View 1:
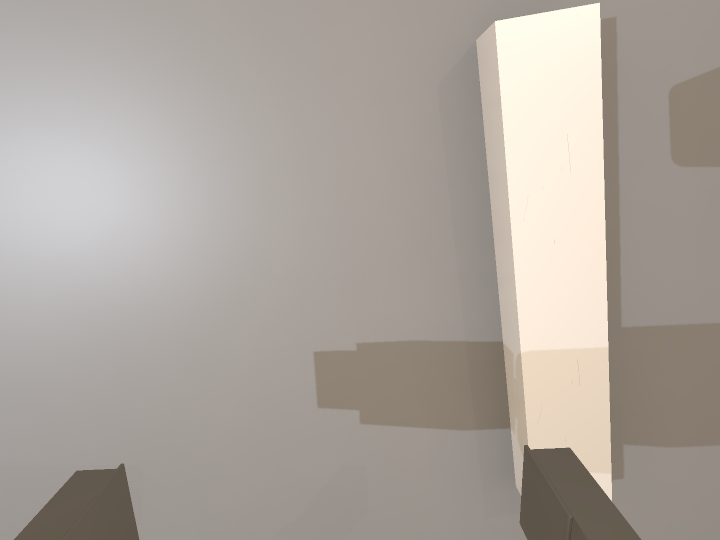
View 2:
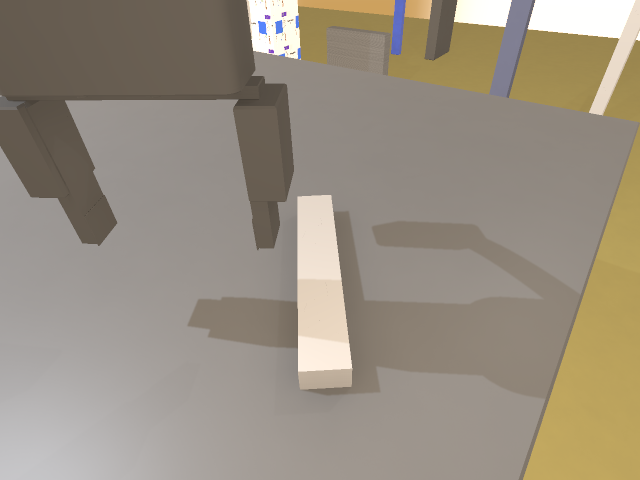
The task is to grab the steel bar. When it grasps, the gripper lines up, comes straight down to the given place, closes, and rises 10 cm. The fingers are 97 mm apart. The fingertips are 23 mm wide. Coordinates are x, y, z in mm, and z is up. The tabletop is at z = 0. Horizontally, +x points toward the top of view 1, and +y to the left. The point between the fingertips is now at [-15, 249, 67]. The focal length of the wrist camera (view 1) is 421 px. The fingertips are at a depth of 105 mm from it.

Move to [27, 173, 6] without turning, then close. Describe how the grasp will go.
It's held firmly, and lifts cleanly.
